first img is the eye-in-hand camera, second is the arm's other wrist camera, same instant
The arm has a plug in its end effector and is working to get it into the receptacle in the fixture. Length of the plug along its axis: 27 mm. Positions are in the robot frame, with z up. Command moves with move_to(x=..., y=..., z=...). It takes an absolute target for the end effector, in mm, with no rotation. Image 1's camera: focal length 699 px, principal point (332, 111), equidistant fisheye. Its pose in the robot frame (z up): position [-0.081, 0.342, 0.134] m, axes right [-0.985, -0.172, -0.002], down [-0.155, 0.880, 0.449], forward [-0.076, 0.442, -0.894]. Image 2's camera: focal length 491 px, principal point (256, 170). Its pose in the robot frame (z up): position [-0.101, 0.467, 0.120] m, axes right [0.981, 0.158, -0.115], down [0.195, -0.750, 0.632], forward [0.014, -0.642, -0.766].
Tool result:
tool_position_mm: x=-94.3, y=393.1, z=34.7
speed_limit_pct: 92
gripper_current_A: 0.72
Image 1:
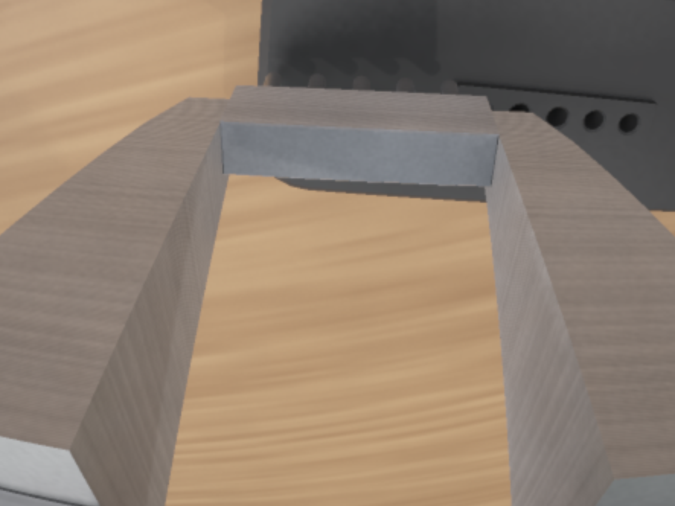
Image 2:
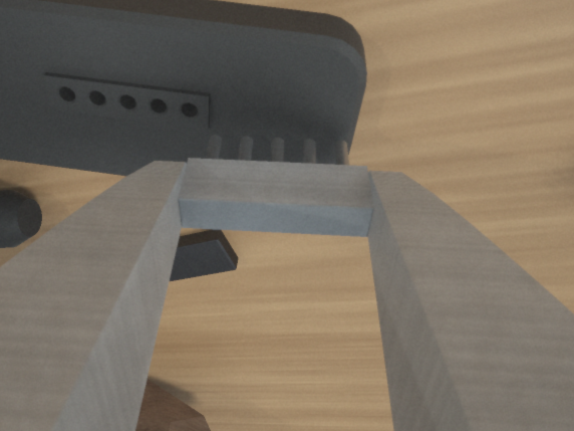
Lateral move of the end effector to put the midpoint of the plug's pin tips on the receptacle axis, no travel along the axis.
move_to(x=-134.1, y=394.4, z=34.7)
